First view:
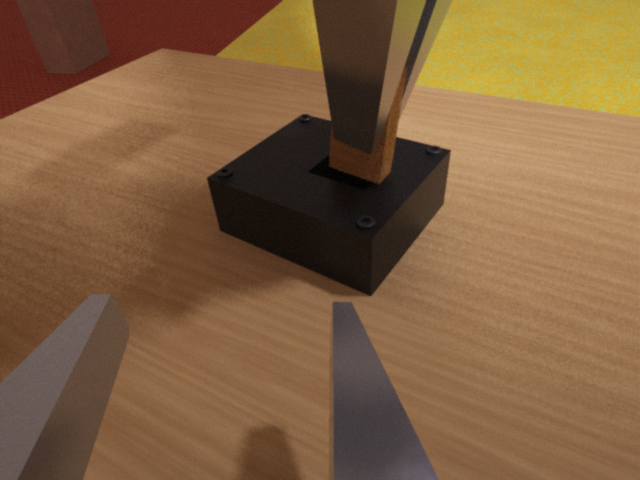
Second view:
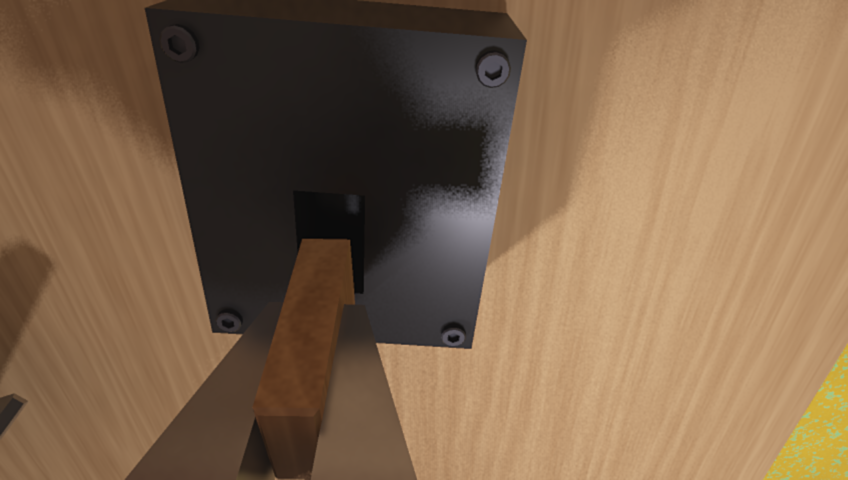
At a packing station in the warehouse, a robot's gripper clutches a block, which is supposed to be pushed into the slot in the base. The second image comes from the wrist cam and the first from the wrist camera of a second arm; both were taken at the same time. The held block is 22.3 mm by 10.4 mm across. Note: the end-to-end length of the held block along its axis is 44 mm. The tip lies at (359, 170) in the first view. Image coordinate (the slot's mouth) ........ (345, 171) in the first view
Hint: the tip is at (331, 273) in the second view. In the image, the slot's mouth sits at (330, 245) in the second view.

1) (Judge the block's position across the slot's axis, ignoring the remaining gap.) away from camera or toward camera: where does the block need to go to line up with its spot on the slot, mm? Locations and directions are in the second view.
toward camera, 6.2 mm

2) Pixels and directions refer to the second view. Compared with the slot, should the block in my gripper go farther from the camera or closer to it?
It should go closer to the camera.

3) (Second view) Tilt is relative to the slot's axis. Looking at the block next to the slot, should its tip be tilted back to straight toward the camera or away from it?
Its tip should be tilted back away from the camera.

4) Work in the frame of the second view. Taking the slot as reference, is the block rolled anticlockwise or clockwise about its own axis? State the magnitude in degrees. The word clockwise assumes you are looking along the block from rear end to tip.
3° anticlockwise

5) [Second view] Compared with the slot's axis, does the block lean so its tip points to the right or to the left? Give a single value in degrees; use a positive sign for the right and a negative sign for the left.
-2

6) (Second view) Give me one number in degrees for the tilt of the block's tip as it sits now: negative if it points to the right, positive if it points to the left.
+2°

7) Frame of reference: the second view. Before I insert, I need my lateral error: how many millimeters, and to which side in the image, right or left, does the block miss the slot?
1.9 mm, right

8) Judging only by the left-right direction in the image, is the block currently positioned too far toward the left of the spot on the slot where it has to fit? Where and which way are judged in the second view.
No

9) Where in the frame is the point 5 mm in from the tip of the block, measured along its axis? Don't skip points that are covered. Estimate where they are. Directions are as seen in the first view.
(360, 160)

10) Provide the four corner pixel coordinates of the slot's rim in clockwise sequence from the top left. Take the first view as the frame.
(307, 172), (328, 155), (384, 171), (365, 190)

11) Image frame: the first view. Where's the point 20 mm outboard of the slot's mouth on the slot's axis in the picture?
(344, 127)

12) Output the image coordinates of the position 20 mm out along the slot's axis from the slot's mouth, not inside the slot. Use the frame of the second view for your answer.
(314, 301)

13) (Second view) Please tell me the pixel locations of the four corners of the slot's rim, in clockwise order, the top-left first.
(292, 190), (365, 195), (363, 293), (300, 289)

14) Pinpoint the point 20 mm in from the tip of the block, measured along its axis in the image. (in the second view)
(317, 340)

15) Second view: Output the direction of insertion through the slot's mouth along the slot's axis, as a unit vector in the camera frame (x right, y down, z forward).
[0.01, -0.55, 0.84]

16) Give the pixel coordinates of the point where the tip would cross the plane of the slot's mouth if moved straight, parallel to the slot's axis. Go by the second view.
(332, 268)

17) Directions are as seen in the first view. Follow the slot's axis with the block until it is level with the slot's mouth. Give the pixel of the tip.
(359, 175)

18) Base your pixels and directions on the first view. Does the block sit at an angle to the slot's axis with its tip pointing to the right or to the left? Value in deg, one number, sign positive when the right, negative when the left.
-5

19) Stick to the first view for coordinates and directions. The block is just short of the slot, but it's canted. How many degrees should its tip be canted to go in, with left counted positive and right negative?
-5°
